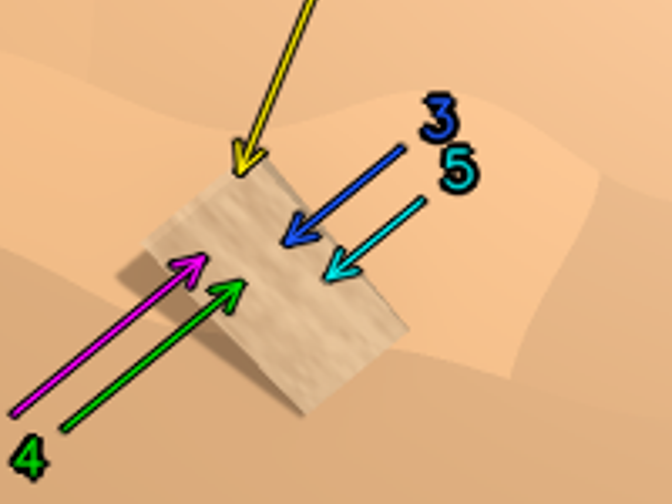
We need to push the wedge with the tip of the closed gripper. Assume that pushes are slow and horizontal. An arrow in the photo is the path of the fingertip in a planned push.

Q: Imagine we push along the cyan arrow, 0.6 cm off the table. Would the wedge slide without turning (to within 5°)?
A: No.
